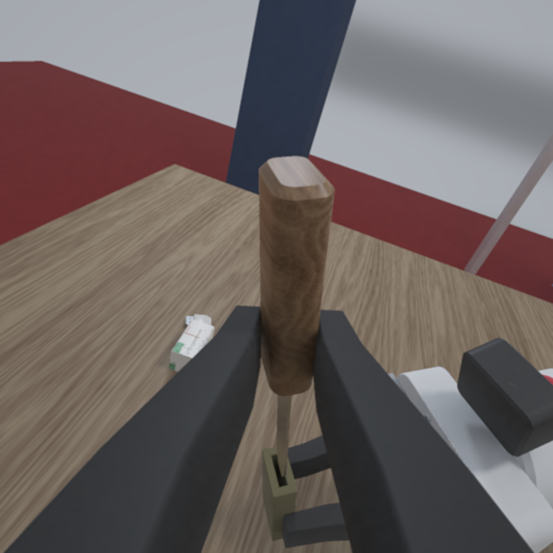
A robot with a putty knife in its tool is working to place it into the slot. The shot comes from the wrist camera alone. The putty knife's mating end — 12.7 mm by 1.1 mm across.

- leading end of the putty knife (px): (280, 469)
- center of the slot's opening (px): (278, 469)
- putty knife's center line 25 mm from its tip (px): (282, 438)
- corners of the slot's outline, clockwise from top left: (271, 455), (278, 453), (287, 484), (279, 486)
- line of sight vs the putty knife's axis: 26 deg
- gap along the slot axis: 20 mm
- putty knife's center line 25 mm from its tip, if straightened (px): (281, 438)
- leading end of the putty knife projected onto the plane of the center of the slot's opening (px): (279, 490)
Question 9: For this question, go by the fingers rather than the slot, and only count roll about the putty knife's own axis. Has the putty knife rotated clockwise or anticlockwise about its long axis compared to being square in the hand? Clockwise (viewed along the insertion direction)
anticlockwise
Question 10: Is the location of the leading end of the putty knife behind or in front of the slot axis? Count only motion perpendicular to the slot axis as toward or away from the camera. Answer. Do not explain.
in front
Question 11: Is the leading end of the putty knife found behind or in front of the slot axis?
in front
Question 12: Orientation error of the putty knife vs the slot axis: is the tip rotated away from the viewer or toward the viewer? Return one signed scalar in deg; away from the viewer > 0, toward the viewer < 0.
0
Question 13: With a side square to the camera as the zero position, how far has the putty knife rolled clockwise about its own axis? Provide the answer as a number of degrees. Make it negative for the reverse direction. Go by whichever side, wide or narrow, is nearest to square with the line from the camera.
-17
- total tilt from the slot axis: 0 deg
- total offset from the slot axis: 10 mm
